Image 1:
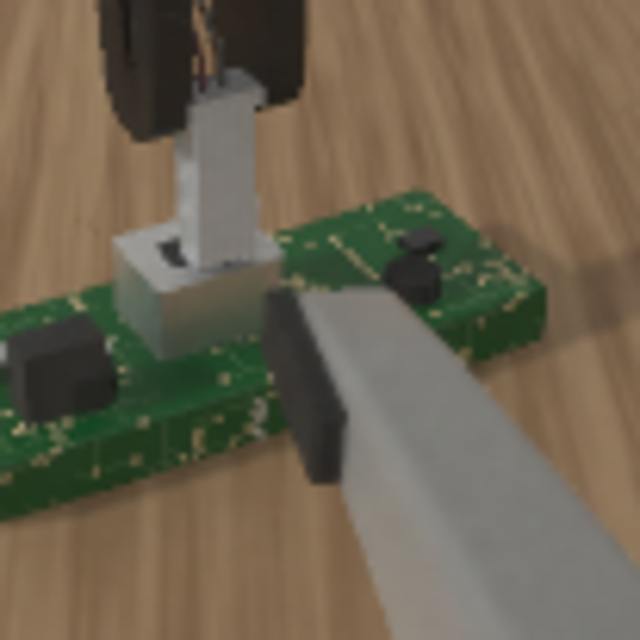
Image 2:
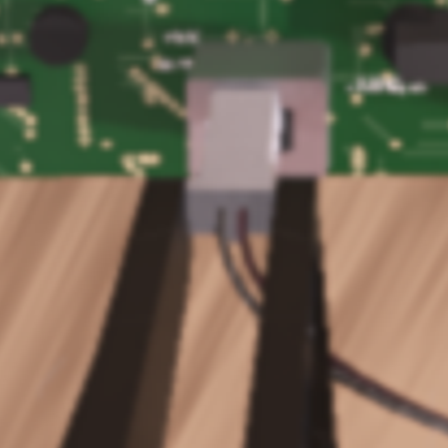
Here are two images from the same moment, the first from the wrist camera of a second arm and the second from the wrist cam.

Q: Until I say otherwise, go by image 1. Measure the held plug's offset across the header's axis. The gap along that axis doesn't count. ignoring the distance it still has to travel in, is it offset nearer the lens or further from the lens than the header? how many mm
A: nearer the lens, 2.0 mm
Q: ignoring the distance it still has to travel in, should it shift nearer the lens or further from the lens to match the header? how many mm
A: further from the lens, 2.0 mm
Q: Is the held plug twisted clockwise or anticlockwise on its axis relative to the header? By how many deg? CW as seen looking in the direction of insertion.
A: 0°
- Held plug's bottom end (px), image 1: [218, 253]
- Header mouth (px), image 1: [197, 247]
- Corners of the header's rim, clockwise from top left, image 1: [152, 245], [219, 225], [242, 248], [174, 268]
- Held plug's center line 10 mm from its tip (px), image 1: [215, 168]
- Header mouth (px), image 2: [257, 130]
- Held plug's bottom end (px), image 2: [246, 108]
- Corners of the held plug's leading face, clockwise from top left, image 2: [212, 89], [279, 89], [280, 127], [213, 127]
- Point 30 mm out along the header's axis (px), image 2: [235, 299]
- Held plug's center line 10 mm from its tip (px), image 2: [239, 160]
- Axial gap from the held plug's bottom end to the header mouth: 0.0004 m
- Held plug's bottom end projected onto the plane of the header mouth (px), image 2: [246, 106]
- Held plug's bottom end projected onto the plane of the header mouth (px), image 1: [218, 256]
